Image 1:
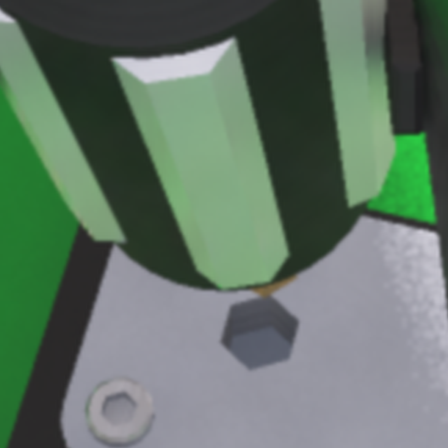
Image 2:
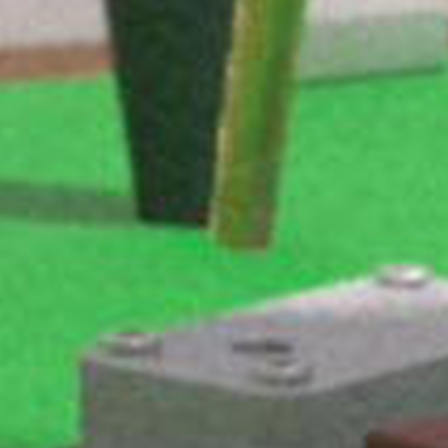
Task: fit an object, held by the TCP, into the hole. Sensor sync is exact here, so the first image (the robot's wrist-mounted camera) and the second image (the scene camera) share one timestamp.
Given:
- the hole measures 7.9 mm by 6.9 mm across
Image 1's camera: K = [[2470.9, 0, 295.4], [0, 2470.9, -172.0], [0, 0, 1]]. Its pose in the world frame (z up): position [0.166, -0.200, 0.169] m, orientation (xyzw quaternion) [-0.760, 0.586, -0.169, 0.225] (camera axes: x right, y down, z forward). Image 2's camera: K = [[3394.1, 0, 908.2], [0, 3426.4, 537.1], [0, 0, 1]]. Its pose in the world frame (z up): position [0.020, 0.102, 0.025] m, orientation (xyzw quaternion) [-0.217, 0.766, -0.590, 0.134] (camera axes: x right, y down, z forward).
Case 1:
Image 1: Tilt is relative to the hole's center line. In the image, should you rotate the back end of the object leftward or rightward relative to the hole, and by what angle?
Rightward, 3°
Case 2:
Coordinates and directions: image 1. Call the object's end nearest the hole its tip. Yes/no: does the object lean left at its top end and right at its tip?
yes
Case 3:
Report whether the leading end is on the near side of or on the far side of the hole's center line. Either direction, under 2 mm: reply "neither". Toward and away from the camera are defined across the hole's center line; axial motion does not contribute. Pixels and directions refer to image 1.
Far side
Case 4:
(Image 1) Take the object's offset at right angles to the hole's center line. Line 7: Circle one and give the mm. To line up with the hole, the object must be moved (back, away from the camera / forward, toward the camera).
Forward, toward the camera, 2.7 mm
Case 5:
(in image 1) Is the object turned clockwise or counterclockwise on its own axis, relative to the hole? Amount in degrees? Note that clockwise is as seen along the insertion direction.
Counterclockwise, 15°
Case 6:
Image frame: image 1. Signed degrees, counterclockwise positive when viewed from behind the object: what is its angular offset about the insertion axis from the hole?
+15
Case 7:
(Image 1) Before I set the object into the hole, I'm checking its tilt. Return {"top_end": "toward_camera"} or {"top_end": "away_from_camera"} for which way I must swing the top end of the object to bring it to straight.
{"top_end": "away_from_camera"}
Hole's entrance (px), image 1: (259, 332)
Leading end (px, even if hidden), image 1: (264, 261)
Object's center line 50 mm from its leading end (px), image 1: (220, 107)
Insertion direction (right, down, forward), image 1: [0.01, 0.54, 0.84]
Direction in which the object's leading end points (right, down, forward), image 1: [0.05, 0.39, 0.92]
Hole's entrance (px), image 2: (261, 347)
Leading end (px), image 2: (239, 243)
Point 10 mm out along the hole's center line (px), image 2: (260, 254)
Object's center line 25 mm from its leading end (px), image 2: (271, 11)
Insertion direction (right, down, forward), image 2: [-0.05, 0.96, 0.27]
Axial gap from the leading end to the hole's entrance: 10.7 mm
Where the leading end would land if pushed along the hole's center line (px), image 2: (239, 343)
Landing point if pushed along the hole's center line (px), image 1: (266, 305)
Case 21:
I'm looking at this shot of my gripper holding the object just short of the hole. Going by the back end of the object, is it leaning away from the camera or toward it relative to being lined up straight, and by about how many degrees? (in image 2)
Toward the camera, 7°
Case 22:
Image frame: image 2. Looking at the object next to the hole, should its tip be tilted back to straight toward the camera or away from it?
Its tip should be tilted back toward the camera.
